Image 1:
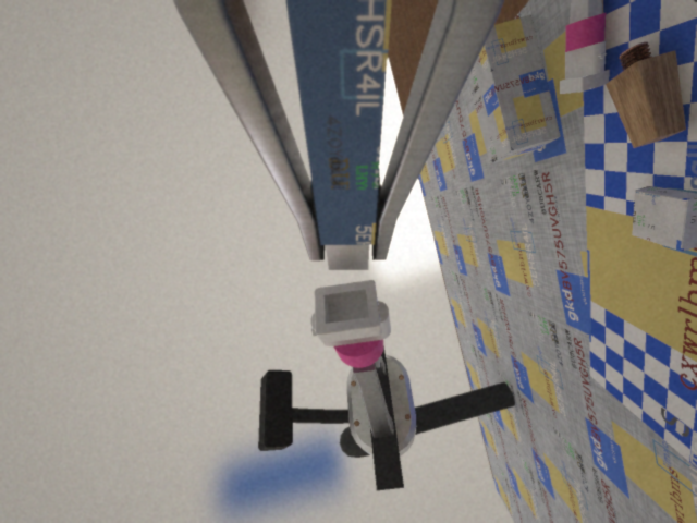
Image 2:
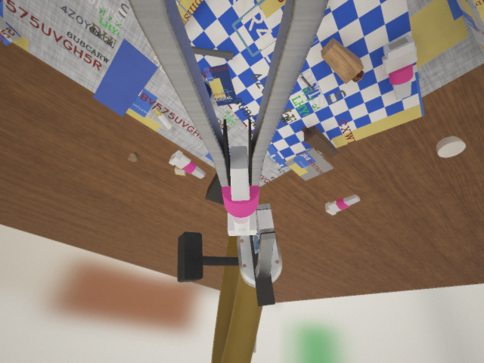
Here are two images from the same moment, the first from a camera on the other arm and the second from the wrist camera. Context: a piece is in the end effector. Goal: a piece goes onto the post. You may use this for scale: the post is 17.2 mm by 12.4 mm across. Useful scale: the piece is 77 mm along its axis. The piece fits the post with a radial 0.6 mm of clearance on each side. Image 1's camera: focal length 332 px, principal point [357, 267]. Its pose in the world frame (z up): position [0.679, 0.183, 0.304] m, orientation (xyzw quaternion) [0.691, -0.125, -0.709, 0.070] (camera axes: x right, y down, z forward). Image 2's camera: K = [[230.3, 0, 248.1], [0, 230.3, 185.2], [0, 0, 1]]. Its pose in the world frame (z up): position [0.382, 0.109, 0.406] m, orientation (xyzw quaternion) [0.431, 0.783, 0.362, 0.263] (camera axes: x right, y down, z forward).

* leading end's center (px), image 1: [345, 305]
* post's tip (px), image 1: [348, 258]
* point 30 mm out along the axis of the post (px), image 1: [349, 291]
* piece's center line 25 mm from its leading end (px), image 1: [354, 328]
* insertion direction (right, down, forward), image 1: [0.00, -0.56, -0.83]
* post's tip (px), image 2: [265, 219]
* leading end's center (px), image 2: [242, 220]
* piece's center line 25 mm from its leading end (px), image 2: [241, 204]
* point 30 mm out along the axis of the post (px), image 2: [268, 205]
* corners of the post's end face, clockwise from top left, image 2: [256, 210], [270, 208], [274, 227], [259, 229]
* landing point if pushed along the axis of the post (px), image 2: [242, 222]
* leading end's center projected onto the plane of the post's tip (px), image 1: [345, 298]
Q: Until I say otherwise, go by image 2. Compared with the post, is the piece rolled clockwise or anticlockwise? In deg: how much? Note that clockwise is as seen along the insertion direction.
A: 4.8 degrees clockwise
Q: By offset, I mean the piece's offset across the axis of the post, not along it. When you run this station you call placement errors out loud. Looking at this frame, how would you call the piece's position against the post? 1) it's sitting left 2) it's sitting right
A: 1
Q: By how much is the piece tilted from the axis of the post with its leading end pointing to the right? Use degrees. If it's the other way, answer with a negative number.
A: 1.0
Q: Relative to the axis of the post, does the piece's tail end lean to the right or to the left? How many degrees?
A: 1.0 degrees left
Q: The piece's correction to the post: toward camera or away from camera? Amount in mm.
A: Away from camera, 5 mm.
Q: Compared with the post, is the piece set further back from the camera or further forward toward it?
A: Further forward
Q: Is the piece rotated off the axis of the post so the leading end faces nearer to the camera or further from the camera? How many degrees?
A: 7.8 degrees nearer
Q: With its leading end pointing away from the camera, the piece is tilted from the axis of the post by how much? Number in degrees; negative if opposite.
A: -7.8
